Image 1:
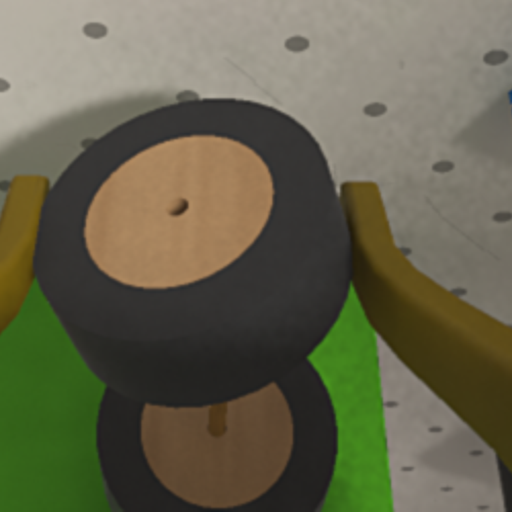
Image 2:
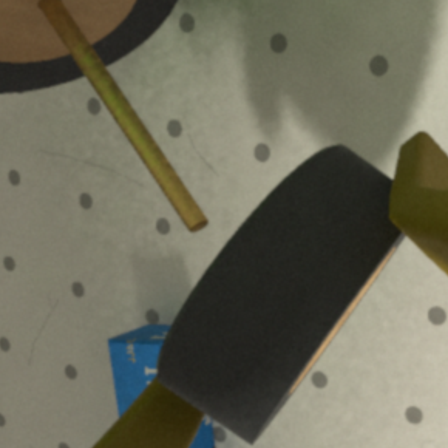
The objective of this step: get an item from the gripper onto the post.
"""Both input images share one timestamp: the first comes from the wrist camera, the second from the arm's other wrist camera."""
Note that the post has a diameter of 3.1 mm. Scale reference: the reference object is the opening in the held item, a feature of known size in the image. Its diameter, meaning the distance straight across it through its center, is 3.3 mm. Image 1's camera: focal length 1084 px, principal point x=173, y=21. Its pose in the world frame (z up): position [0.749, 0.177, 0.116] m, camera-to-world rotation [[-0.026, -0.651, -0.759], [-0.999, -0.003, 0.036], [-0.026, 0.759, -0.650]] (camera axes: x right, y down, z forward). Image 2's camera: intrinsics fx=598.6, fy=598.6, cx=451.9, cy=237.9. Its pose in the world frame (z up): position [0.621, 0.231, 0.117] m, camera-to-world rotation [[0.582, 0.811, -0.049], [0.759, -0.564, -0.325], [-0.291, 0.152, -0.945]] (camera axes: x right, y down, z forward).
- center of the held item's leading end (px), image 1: x=208, y=277
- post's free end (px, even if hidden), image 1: x=223, y=328
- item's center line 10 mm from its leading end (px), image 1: x=189, y=234
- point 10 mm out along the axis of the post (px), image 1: x=225, y=298
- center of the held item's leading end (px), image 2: x=257, y=258
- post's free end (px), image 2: x=199, y=227
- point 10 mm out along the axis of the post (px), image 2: x=237, y=283
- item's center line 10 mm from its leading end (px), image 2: x=311, y=296
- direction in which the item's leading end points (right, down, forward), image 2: [-0.81, -0.58, -0.04]
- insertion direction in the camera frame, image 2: [-0.57, -0.82, 0.04]
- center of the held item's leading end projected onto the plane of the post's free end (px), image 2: x=228, y=215
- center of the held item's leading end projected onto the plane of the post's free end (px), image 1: x=208, y=302
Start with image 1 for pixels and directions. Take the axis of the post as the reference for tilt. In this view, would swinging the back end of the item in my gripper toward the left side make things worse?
Yes
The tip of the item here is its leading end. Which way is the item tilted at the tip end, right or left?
Right
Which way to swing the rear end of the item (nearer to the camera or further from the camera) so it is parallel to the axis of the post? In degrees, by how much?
10.6° nearer
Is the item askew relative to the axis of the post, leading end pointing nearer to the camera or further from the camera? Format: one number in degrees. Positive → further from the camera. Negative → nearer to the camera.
-10.6
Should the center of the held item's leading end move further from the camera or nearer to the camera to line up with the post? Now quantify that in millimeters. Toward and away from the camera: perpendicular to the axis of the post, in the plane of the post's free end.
4.1 mm nearer
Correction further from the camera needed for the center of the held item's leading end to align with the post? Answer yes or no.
no
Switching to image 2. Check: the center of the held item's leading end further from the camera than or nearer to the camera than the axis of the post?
further
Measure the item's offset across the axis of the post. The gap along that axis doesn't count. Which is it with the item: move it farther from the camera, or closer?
Move it closer to the camera, 2.0 mm.
